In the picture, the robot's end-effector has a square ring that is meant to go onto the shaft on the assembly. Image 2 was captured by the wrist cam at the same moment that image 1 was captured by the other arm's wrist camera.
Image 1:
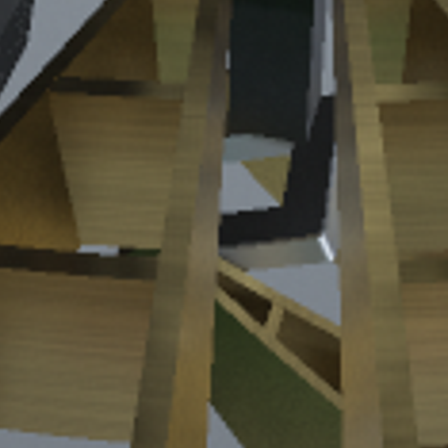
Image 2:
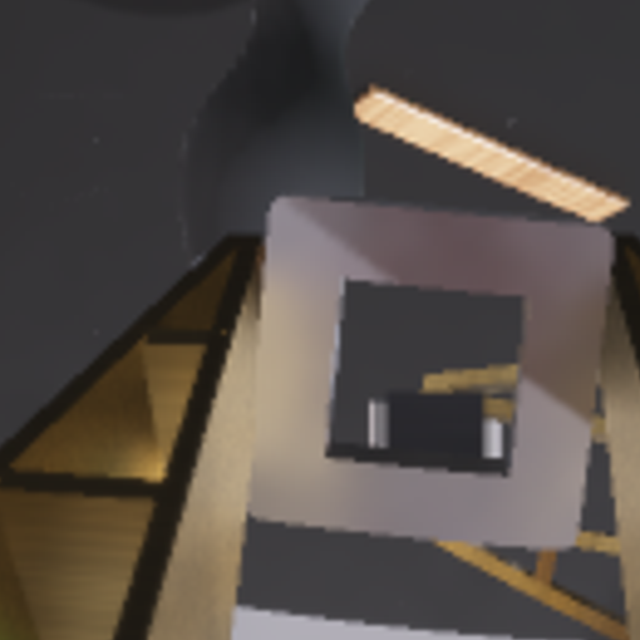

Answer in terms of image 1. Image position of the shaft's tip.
(276, 112)

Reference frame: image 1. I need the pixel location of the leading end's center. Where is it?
(234, 172)

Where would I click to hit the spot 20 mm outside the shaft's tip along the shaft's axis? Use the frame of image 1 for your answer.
(271, 226)

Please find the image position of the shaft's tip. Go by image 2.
(435, 439)

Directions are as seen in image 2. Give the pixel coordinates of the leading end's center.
(427, 366)

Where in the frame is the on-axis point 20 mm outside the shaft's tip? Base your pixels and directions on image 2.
(436, 421)

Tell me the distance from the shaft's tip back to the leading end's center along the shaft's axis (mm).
11.9 mm

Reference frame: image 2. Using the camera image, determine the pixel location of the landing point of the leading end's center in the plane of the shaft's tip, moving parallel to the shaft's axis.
(427, 382)

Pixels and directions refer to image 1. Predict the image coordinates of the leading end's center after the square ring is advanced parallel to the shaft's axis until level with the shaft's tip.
(235, 101)

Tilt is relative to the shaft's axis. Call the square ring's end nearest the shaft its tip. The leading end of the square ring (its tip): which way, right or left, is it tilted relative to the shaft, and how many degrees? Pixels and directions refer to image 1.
Left, 20°

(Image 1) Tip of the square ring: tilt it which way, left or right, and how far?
20° to the right

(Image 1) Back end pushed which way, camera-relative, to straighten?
Away from the camera.

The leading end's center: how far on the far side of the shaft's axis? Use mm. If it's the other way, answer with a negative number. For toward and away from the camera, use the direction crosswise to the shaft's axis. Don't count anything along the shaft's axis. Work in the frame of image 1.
1.8

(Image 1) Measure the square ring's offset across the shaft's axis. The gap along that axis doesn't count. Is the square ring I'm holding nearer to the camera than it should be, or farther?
It's farther than it should be.

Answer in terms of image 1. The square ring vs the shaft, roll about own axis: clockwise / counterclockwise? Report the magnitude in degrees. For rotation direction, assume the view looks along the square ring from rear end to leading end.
Clockwise, 6°

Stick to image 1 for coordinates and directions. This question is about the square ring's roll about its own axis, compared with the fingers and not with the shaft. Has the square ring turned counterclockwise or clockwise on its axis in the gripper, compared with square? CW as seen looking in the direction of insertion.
Clockwise
